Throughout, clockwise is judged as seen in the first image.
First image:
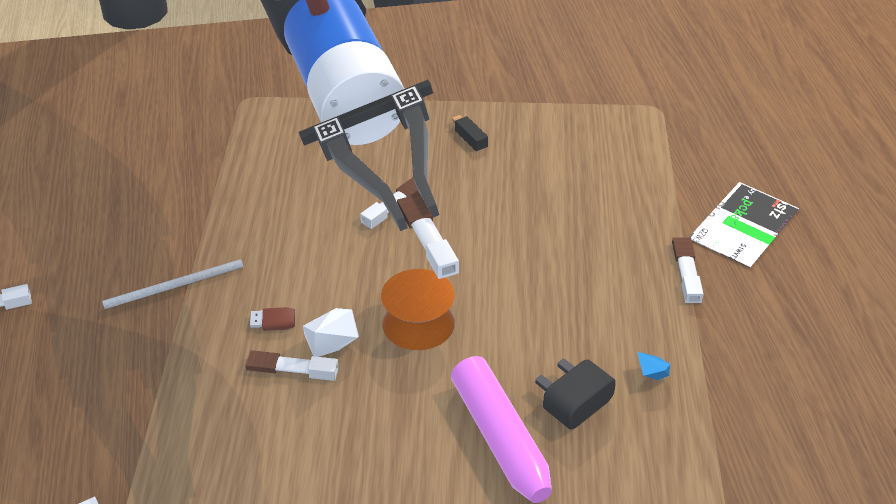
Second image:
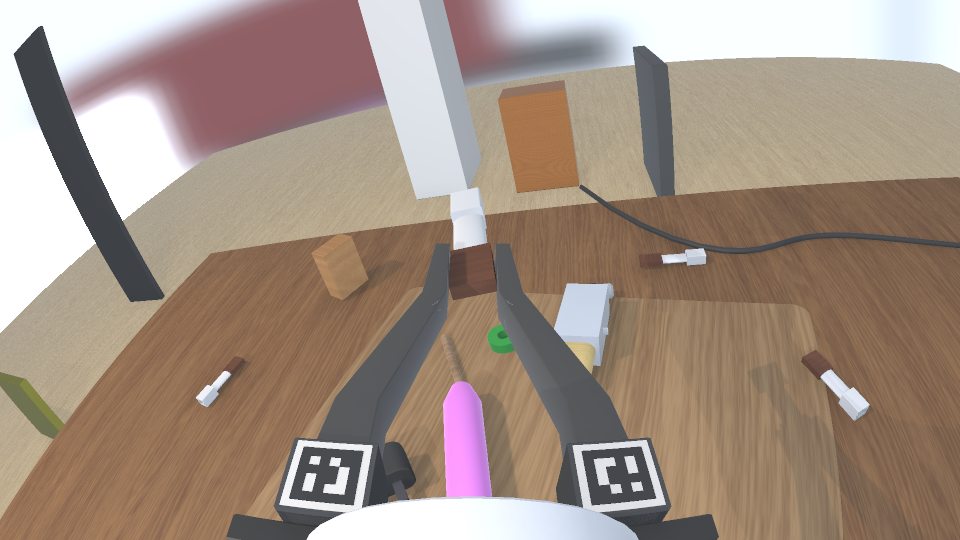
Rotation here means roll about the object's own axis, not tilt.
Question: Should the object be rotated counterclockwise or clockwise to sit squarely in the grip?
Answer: counterclockwise
